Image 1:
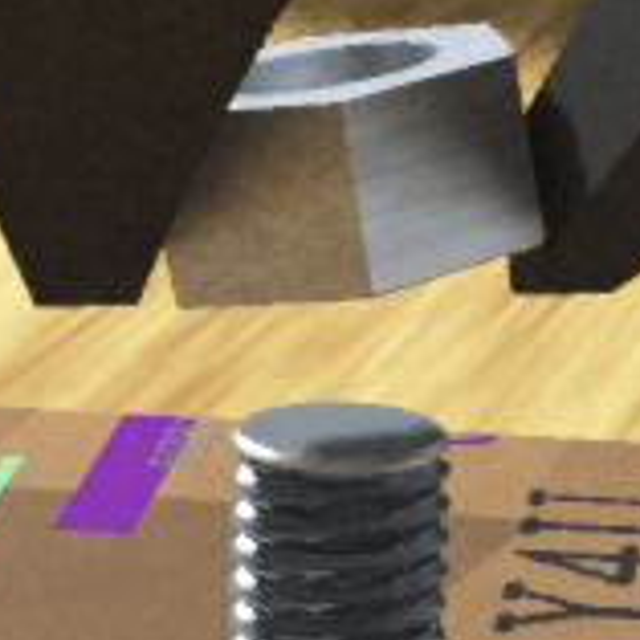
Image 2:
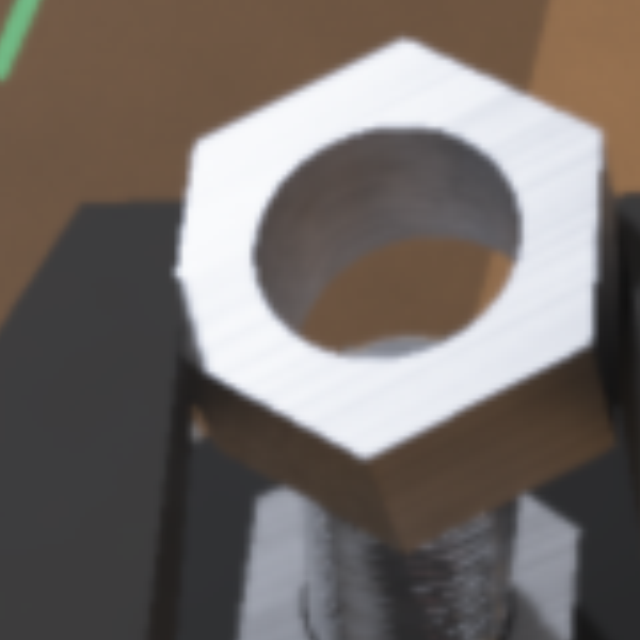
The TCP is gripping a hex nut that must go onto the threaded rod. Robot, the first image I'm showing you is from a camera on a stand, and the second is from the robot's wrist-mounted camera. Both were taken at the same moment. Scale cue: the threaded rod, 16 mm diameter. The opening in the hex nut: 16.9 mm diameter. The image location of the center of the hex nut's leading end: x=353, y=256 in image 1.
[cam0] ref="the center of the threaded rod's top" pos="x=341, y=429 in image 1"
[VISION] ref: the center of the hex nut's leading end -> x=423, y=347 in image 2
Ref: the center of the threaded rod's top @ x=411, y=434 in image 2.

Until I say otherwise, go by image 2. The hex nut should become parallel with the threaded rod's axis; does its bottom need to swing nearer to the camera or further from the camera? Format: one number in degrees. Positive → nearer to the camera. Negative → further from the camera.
-3
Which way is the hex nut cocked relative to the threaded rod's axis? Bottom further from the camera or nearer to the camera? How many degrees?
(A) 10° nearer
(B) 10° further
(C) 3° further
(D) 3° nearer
D
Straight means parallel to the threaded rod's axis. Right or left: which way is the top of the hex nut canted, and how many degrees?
Left, 10 degrees
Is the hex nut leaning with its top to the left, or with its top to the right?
Top to the left
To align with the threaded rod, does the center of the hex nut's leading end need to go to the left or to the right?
Left
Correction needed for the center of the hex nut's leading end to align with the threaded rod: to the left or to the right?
Left
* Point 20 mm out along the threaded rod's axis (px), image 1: x=347, y=156
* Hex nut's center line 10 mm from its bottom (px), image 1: x=329, y=118
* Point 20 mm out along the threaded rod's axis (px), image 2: x=414, y=303
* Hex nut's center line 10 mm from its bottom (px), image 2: x=396, y=269
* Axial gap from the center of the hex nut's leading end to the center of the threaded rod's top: 12.6 mm
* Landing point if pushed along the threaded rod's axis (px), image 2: x=421, y=427
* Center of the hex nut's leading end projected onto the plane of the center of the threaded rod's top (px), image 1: x=349, y=427
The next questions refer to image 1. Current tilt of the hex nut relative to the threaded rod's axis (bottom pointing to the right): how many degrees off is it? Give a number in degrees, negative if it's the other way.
+11
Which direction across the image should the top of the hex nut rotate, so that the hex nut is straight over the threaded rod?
Right
